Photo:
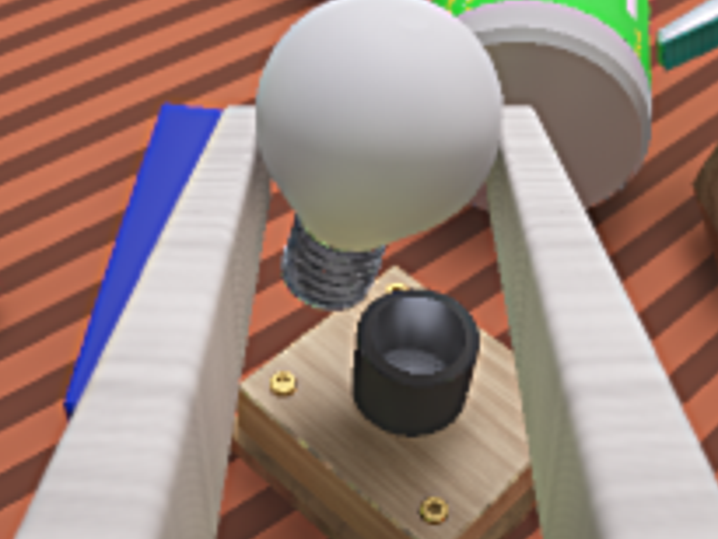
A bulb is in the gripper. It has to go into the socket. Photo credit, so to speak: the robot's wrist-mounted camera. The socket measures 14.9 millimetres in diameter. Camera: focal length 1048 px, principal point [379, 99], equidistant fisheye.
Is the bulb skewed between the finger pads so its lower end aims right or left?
left
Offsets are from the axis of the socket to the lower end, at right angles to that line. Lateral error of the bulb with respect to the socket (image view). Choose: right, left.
Left
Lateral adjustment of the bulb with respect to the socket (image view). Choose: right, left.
Right
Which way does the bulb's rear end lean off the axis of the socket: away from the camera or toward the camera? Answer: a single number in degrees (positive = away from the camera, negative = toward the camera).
1
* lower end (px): [325, 276]
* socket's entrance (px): [418, 334]
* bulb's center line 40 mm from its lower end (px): [395, 67]
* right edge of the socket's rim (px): [466, 339]
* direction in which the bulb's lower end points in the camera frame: [-0.24, 0.74, 0.62]
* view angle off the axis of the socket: 37°
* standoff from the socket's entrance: 12.0 mm
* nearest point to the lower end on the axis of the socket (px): [427, 285]
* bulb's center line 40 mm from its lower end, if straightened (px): [339, 62]
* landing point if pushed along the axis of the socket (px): [322, 325]
